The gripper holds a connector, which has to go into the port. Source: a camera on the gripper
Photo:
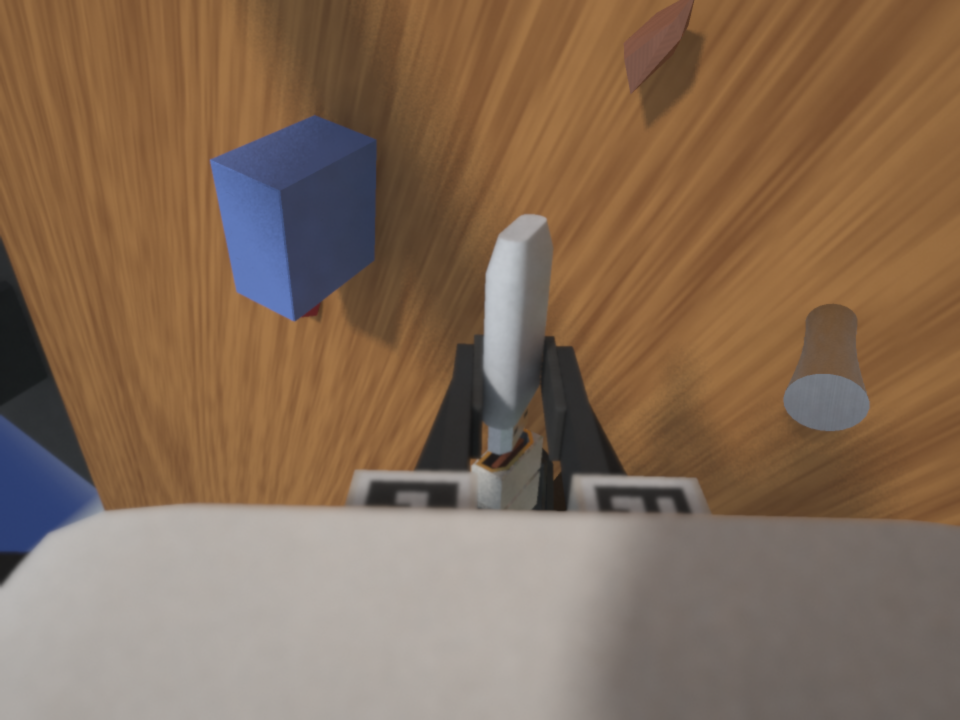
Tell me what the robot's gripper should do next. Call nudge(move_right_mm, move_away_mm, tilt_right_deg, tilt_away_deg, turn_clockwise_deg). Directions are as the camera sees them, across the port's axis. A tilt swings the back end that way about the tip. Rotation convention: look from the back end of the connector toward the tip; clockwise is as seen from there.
nudge(-0.1, -0.1, 0, 0, 12)
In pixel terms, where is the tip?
(509, 434)
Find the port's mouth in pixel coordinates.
(508, 449)
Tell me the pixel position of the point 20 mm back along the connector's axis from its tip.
(514, 357)
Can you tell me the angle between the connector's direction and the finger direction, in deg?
90
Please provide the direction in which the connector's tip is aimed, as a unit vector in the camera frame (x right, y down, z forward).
[-0.02, 0.83, 0.56]
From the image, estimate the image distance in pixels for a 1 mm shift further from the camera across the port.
3.1
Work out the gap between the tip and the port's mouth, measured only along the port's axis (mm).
4
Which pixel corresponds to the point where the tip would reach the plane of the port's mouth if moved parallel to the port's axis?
(509, 449)
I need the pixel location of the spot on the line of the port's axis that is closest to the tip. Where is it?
(509, 434)
